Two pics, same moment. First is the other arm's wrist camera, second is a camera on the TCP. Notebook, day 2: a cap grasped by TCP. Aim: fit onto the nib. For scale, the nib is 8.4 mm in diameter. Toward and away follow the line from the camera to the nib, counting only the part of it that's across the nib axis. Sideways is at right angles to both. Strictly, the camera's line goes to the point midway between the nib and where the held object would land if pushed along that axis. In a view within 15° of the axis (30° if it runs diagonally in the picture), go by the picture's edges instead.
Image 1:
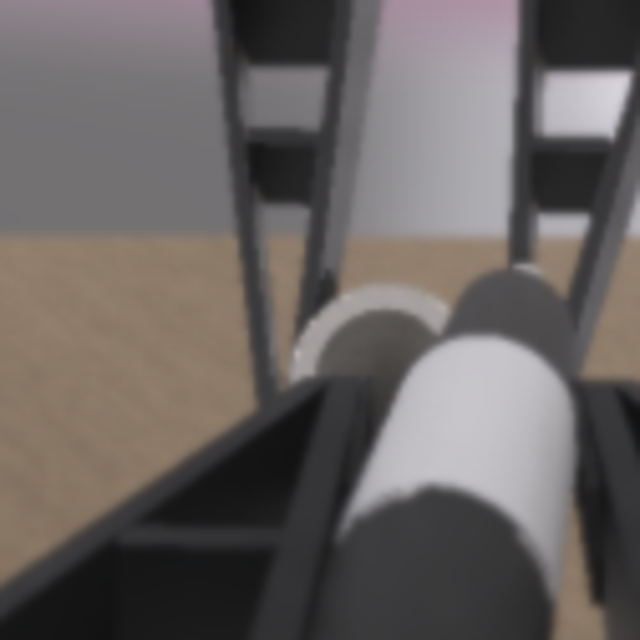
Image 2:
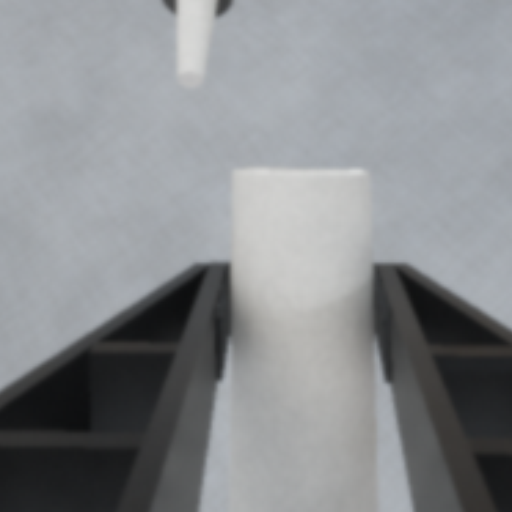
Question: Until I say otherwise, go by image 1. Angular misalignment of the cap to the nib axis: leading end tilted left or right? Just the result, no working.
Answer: left

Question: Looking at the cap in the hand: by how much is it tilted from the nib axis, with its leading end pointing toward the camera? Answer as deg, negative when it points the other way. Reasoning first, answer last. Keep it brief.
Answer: Leading end at (382, 379)
10 mm back along its center line: (402, 417)
If it were straight, that would be at (402, 335)
The difference has a component of 67.1 px away from the camera
At about 13.27 px/mm, that's 67.1 / 13.27 = 5.1 mm
Its rear end leans asin(5.1 / 10) = 31° that way, so its leading end points toward the camera
Answer: 31

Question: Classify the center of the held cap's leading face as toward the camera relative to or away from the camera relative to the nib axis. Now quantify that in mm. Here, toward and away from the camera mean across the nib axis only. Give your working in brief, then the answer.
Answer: Image 1: leading end at (382, 379), nib at (525, 282)
Image 2: leading end at (301, 170), nib at (190, 79)
Let g be the gap along the axis, d the offset away from image 1's camera, and s the offset to the right in image 1
s ≈ -6.6 mm
In image 1 it looks -9.2 mm out along the axis: 0.28 g - 0.96 d - 0.09 s = -9.2
In image 2 it looks 7.9 mm out along the axis: 0.79 g + 0.53 d + 0.3 s = 7.9
Solving: g = 4.7 mm, d = 11.6 mm
Answer: away, 11.6 mm

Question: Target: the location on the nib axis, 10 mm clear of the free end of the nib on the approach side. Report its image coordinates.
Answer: (535, 243)

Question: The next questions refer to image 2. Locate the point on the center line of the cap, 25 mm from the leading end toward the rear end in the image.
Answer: (303, 451)

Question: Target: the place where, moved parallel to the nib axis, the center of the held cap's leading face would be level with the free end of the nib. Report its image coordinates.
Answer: (300, 129)

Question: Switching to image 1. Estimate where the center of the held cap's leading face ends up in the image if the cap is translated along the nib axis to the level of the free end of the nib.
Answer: (371, 402)

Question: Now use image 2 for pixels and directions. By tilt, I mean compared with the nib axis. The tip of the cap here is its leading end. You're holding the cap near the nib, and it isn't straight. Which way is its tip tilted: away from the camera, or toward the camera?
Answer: toward

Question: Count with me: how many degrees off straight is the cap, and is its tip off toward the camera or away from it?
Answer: 33 degrees, toward the camera.
